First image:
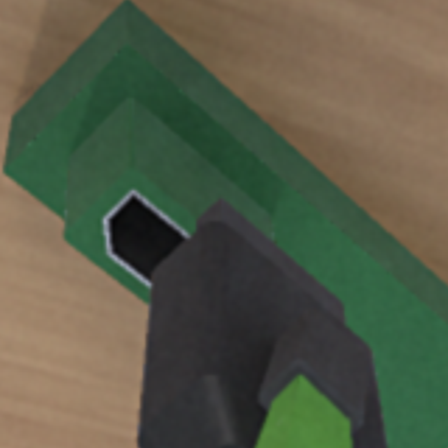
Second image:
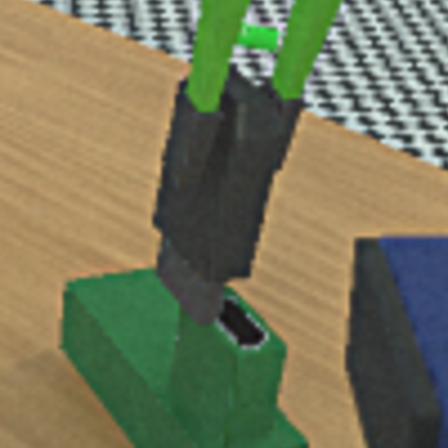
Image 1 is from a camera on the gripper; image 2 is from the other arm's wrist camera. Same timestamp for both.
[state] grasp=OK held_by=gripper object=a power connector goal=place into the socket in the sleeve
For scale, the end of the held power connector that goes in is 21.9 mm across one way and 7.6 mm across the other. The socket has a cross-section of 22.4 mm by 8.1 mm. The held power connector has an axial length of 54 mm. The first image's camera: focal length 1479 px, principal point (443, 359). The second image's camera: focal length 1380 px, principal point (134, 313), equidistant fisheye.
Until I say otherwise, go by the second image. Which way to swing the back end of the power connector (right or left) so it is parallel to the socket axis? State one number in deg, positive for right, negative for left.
-4
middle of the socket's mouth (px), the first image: (177, 267)
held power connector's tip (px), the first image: (262, 268)
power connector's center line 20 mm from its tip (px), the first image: (266, 347)
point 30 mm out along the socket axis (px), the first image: (186, 387)
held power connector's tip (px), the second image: (189, 297)
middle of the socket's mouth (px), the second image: (233, 319)
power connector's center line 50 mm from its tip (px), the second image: (231, 98)
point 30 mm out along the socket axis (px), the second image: (252, 202)
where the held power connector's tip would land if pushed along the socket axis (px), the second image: (187, 309)
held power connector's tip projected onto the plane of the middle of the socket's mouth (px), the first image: (260, 258)

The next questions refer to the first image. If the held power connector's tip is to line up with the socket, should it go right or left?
left
